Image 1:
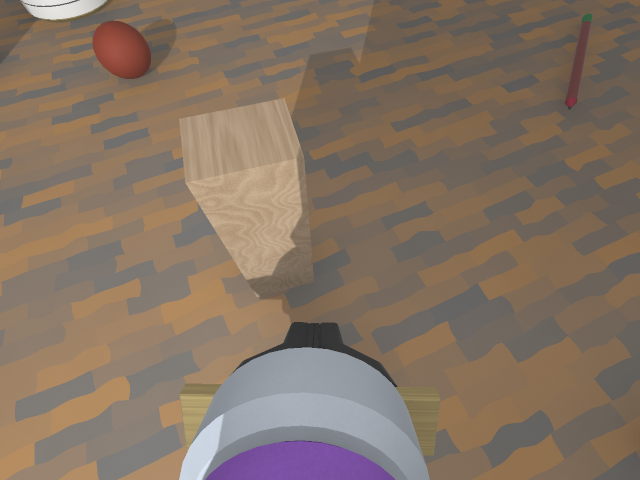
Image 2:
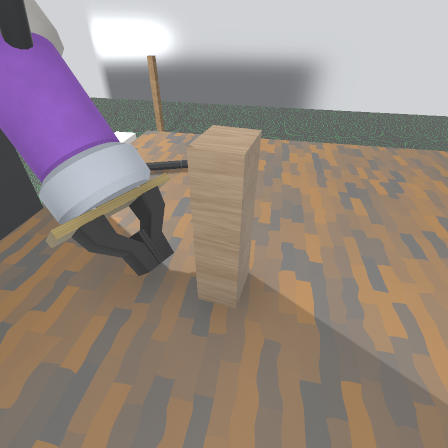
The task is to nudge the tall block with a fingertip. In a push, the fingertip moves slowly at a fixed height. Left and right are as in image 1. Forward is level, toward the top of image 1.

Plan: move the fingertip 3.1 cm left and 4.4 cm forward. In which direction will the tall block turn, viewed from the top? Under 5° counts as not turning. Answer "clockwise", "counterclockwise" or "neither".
clockwise

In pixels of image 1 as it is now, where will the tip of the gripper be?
(261, 260)

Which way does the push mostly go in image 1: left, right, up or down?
up

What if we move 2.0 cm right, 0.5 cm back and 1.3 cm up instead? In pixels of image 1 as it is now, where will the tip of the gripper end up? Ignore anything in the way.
(357, 346)

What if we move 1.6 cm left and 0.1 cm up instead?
(282, 340)

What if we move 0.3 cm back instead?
(314, 346)

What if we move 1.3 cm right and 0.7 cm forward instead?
(340, 327)
